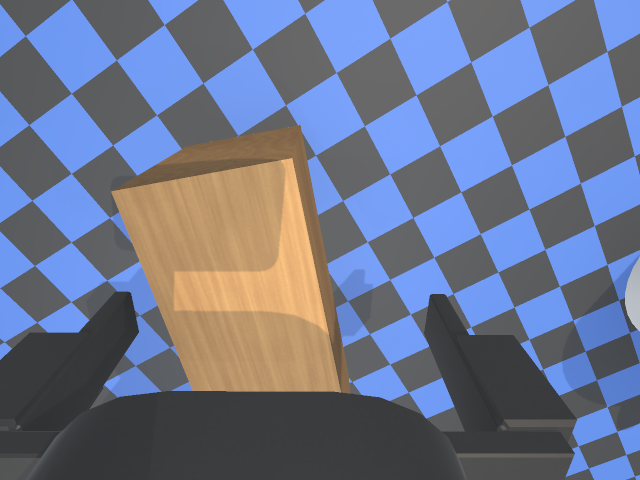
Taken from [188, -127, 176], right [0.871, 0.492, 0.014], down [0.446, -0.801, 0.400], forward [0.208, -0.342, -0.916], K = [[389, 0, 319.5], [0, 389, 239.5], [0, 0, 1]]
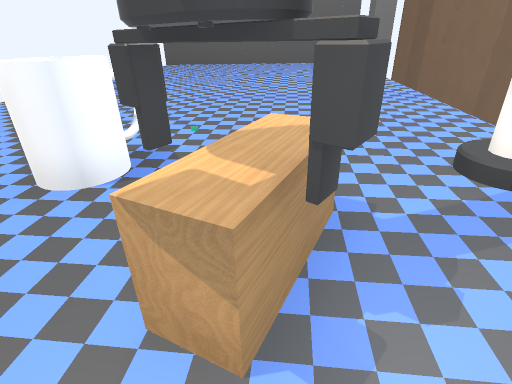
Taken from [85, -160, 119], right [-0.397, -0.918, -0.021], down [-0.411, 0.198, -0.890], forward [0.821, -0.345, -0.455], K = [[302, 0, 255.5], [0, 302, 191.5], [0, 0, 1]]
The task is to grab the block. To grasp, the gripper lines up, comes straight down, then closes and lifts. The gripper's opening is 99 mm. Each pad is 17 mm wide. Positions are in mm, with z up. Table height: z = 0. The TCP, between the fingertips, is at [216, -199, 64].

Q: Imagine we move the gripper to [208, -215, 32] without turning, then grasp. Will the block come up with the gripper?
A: Yes.

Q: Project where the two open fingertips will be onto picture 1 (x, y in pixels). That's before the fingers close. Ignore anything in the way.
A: [138, 288] and [370, 290]

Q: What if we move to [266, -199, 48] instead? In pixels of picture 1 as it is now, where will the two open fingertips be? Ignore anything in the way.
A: [272, 339] and [514, 340]

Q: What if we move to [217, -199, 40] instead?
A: [165, 279] and [413, 281]

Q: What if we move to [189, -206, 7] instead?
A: [127, 228] and [339, 231]

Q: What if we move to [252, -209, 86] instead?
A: [206, 422] and [516, 422]

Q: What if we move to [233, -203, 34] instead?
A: [201, 296] and [434, 297]

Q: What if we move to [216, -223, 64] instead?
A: [113, 361] and [387, 362]

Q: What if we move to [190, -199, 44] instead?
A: [91, 251] and [355, 254]
